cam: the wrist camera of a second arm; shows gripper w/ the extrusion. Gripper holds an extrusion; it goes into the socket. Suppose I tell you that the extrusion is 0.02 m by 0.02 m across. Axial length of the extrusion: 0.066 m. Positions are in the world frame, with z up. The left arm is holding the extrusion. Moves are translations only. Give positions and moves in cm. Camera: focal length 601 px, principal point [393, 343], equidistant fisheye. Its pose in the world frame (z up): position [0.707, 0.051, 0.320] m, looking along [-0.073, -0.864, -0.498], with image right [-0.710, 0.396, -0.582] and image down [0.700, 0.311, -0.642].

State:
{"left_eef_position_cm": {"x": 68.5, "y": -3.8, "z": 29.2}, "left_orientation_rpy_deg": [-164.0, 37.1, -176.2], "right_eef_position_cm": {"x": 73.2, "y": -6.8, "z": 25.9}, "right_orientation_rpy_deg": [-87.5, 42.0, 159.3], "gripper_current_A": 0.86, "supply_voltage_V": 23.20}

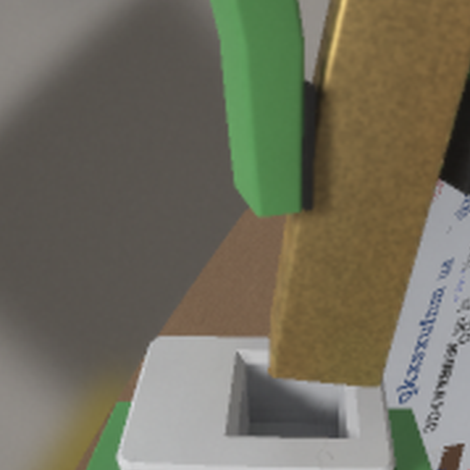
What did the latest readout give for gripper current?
0.86 A
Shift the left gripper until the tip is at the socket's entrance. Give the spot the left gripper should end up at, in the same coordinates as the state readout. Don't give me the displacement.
{"x": 69.5, "y": -4.2, "z": 28.8}
